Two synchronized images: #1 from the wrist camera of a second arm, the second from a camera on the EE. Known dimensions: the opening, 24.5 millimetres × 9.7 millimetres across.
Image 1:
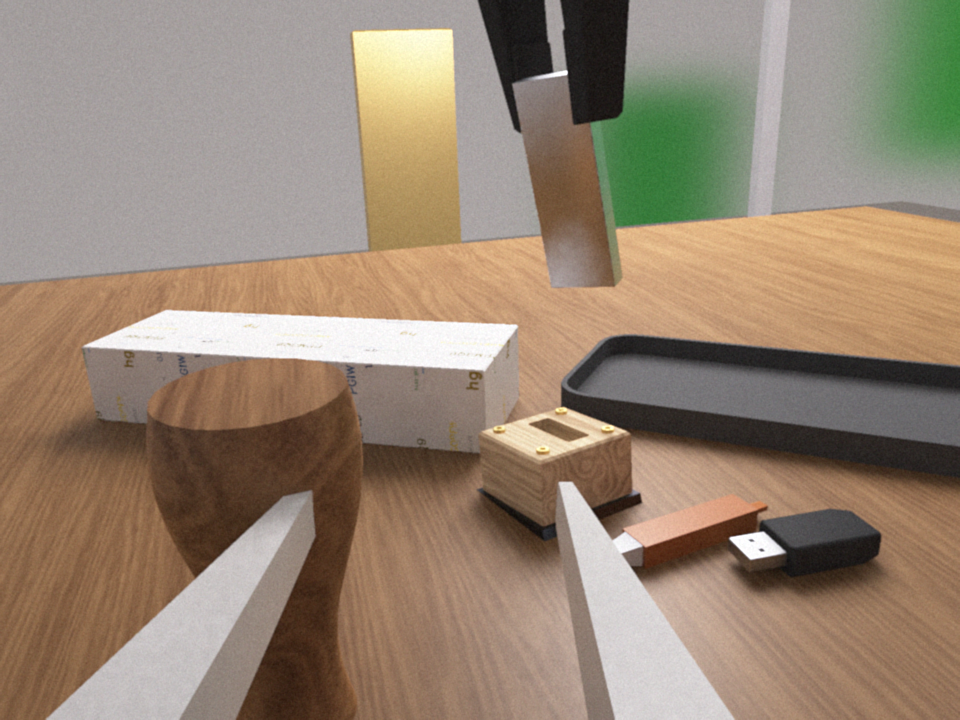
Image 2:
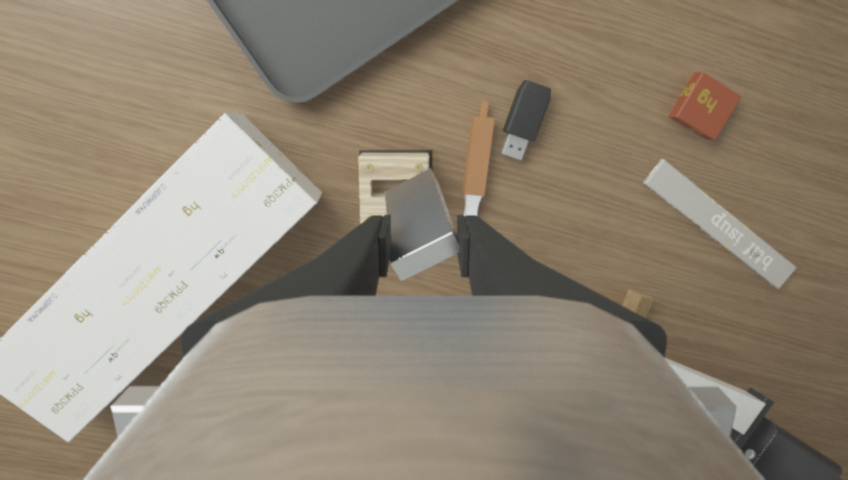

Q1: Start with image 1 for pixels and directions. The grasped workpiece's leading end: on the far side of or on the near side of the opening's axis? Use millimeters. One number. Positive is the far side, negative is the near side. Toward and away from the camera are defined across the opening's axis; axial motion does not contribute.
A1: -2.5
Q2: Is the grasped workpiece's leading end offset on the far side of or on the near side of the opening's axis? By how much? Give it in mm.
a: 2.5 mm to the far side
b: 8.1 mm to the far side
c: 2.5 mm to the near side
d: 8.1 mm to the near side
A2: c
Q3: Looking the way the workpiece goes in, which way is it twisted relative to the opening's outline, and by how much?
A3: Counterclockwise, 28°
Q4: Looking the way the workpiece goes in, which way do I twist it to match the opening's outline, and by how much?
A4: Clockwise, 28°
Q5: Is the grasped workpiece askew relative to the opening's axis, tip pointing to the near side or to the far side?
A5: far side
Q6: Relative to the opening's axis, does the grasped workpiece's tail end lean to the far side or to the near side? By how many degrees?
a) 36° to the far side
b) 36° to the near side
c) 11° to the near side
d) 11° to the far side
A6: c
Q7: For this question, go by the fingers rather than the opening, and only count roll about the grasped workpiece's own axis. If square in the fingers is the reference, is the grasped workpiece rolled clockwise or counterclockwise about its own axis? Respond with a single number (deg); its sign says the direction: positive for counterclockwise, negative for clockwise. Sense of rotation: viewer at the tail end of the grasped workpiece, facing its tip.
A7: 27
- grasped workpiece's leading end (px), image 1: (586, 282)
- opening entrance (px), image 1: (557, 429)
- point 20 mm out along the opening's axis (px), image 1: (554, 375)
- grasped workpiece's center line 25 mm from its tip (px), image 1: (574, 209)
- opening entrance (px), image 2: (393, 188)
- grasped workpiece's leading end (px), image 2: (411, 187)
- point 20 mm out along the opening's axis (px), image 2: (392, 194)
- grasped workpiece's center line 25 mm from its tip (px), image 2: (416, 209)
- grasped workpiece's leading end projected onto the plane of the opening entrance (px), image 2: (411, 173)
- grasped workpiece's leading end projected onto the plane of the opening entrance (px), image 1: (593, 430)
